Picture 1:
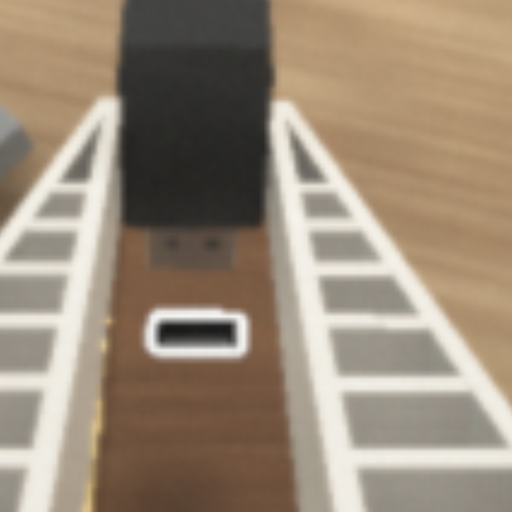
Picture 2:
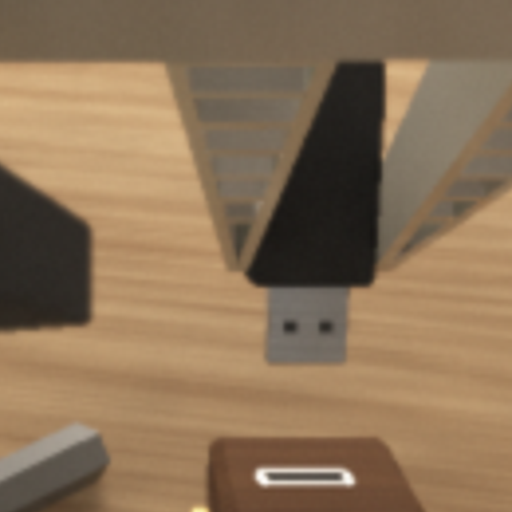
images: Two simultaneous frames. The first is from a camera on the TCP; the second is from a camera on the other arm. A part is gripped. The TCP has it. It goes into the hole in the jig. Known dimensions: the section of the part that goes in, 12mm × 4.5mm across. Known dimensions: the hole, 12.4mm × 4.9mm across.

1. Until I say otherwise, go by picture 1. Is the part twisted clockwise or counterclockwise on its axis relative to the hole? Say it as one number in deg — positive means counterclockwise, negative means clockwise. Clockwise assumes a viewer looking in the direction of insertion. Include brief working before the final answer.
Across its tip, its midline runs from (148, 256) to (235, 257)
Matched to the hole, that would run from (148, 255) to (235, 258)
So it's rolled about 1° counterclockwise
Answer: +1
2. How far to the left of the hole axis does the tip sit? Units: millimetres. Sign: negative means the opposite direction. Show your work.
Tip at (191, 256), hole at (197, 333)
Gap along the axis ≈ 18.5 mm
Pushed straight in, it lands at (191, 332)
Its miss has a component of 6.2 px left
Scale that way ≈ 6.78 px/mm
Offset = 6.2 / 6.78 = 0.9 mm
Answer: +0.9
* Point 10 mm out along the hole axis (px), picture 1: (197, 293)
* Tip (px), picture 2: (304, 361)
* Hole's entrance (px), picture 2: (304, 477)
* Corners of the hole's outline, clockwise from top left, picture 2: (263, 472), (342, 473), (346, 482), (266, 482)
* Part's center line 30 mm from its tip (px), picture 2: (314, 159)
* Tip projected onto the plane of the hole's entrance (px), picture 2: (298, 477)
